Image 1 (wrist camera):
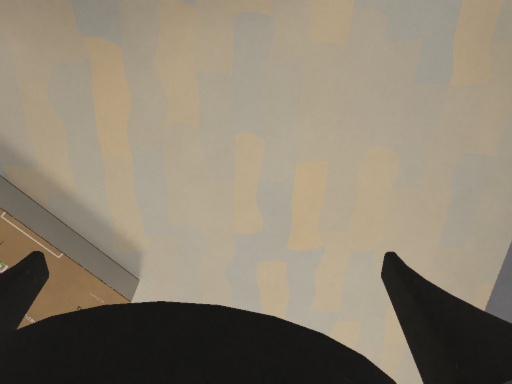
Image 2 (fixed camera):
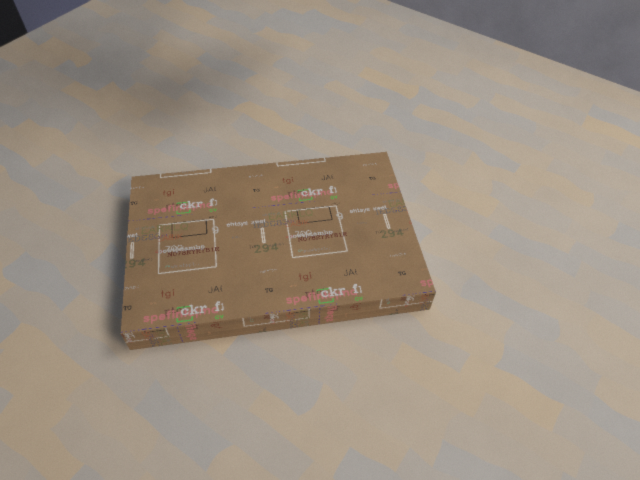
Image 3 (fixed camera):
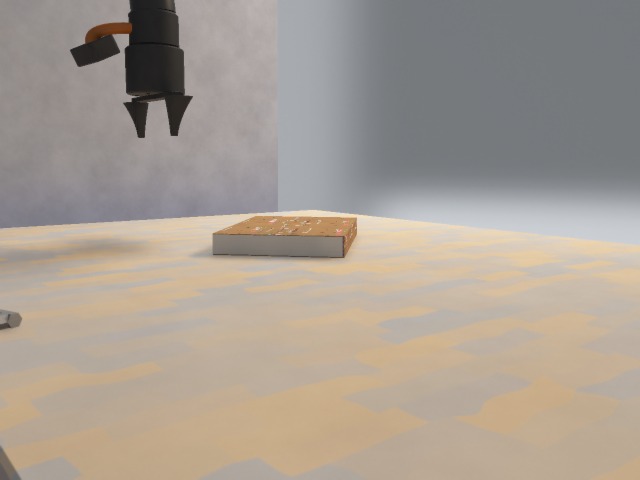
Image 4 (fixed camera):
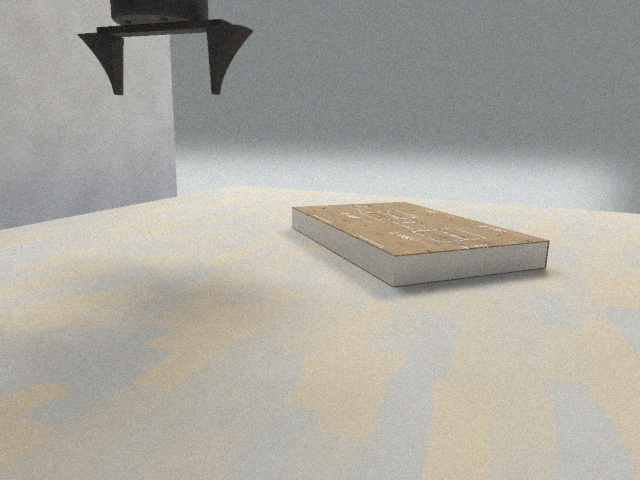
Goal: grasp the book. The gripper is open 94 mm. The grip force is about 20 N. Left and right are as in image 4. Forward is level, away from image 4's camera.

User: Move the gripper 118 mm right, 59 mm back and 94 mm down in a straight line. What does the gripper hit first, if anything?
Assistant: Nothing
